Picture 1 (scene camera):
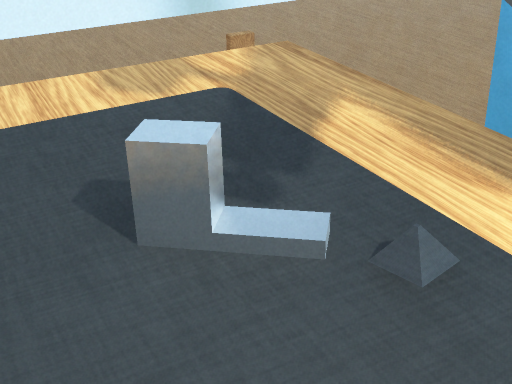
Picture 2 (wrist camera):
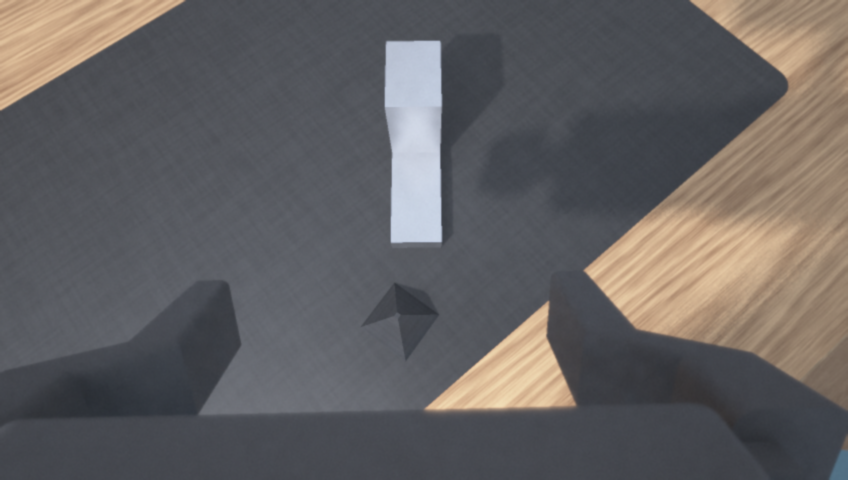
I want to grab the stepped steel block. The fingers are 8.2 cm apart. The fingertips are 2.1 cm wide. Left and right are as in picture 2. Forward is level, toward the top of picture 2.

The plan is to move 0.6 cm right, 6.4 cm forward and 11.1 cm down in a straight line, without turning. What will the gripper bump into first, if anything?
Nothing
